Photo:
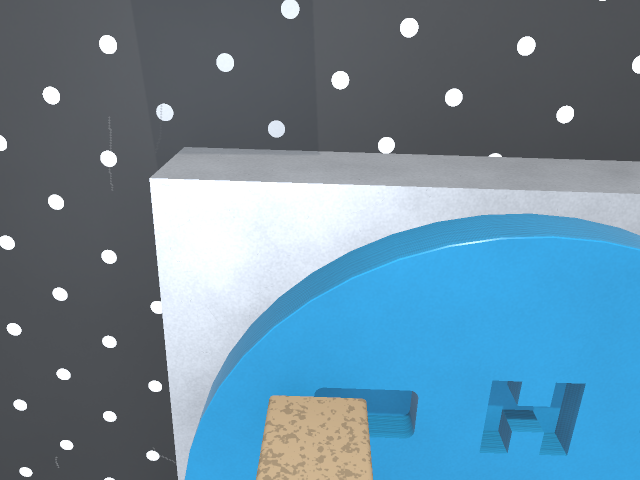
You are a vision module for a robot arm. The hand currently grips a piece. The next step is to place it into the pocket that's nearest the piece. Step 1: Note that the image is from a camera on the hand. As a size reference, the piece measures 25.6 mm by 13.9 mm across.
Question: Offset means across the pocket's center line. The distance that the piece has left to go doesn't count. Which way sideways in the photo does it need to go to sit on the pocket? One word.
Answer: right
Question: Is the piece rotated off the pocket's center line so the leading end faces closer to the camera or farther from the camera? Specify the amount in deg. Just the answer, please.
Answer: 0.1° farther
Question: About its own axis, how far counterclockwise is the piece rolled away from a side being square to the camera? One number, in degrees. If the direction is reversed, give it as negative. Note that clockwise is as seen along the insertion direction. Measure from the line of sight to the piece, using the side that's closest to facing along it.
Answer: +0.3
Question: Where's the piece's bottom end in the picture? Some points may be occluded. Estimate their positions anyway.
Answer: [317, 417]
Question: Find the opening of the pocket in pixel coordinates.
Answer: [365, 413]
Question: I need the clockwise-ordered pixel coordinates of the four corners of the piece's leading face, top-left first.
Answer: [269, 394], [366, 397], [363, 439], [269, 436]
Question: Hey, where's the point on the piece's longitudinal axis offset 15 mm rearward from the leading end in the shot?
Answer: [315, 459]
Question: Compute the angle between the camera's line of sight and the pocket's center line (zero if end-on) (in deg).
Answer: 40.2
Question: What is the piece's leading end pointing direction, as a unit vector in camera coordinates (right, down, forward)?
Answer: [0.02, -0.38, 0.93]
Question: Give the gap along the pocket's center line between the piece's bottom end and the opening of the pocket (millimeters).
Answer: 2.5
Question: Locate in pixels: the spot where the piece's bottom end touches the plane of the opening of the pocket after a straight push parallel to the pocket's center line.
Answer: [317, 411]
